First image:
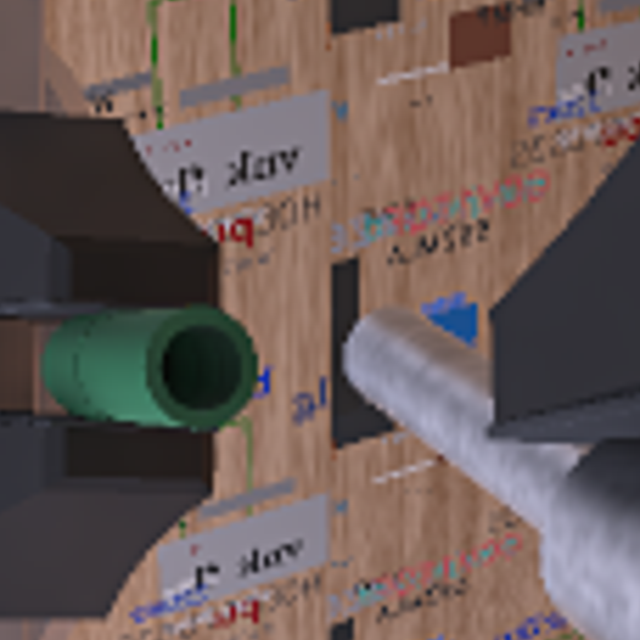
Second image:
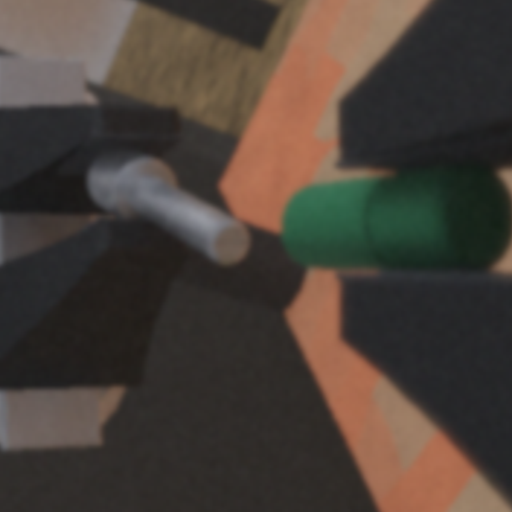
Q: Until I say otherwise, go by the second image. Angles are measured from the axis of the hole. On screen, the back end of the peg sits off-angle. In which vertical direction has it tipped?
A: Up

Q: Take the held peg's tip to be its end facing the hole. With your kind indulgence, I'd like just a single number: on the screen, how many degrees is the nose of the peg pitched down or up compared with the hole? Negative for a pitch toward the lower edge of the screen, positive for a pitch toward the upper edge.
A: -15°

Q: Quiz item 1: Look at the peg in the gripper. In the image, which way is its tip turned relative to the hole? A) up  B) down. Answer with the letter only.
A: B

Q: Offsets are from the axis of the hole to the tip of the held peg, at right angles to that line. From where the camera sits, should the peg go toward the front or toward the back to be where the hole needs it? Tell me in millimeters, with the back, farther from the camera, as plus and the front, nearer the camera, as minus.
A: -2 mm

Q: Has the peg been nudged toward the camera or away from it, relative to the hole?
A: Away from it

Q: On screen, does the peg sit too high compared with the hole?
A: No
